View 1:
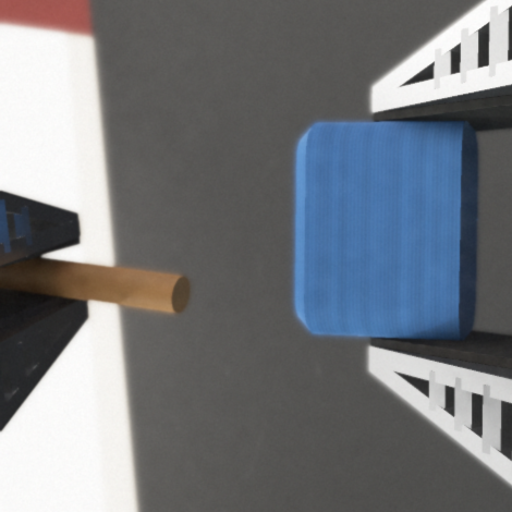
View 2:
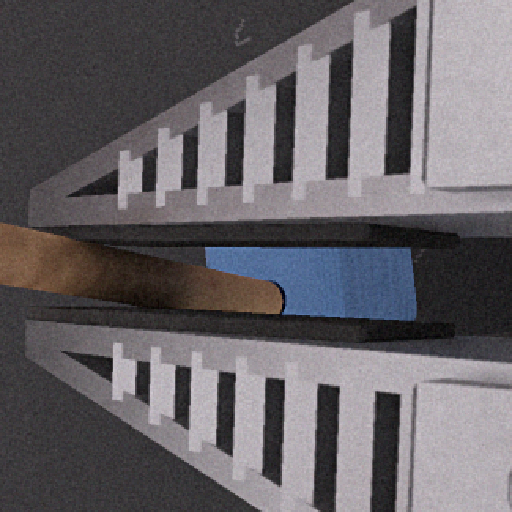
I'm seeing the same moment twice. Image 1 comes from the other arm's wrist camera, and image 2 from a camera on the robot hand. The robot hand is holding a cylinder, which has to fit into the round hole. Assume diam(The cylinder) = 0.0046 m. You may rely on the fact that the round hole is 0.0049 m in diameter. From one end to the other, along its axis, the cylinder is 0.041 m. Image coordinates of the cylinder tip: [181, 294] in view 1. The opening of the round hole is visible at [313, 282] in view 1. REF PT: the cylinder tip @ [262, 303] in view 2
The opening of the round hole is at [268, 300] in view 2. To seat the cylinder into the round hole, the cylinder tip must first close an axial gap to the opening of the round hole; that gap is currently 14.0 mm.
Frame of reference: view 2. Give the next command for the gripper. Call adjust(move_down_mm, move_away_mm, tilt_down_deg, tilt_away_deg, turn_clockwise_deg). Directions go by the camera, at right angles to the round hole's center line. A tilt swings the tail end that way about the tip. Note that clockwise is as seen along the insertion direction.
adjust(-0.3, 8.4, 6, 0, 0)
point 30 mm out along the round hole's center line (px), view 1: [102, 276]
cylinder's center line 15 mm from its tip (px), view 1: [69, 278]
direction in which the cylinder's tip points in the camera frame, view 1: [0.98, 0.12, -0.14]
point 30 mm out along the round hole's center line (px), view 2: [98, 300]
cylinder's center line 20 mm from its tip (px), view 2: [139, 280]
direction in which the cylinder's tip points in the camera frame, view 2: [0.66, 0.09, 0.74]
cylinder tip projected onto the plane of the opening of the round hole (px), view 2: [331, 303]
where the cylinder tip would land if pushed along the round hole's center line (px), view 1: [290, 298]
